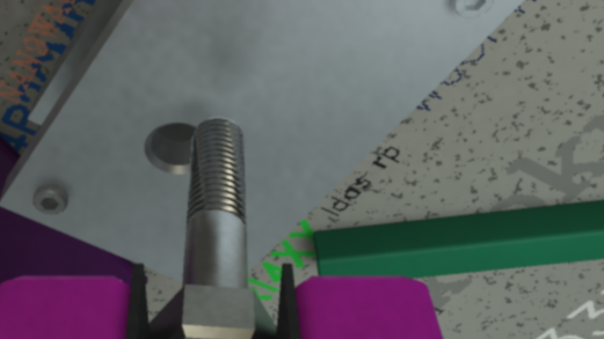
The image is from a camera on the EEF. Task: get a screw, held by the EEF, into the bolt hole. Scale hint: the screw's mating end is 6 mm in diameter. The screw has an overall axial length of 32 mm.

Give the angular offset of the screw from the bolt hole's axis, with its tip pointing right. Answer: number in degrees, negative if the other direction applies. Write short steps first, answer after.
Tip at x=218, y=137
20 mm back along its center line: x=215, y=263
If it were straight, that would be at x=219, y=276
The difference has a component of 4.2 px left
At about 10.92 px/mm, that's 4.2 / 10.92 = 0.4 mm
Its tail end leans asin(0.4 / 20) = 1° that way, so its tip points right
Answer: 1
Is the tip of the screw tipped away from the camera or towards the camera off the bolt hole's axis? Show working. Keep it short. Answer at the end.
If it were straight, the screw would be seen about 40° from end-on
It's seen about 35° from end-on
Its tail end leans 40 - 35 = 5° towards the camera, so its tip points away from the camera
Answer: Away
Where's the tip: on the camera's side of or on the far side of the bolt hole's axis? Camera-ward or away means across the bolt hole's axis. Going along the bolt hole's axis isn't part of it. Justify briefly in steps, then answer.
Tip at x=218, y=137, bolt hole at x=178, y=148
Gap along the axis ≈ 7.1 mm
Pushed straight in, it lands at x=217, y=100
Its miss has a component of 49.4 px towards the camera
Scale that way ≈ 6.17 px/mm
Offset = 49.4 / 6.17 = 8.0 mm
Answer: Camera's side
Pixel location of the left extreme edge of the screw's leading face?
x=192, y=136
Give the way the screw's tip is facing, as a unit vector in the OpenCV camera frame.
[0.02, -0.49, 0.87]
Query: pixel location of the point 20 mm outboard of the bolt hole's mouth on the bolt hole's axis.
x=170, y=271
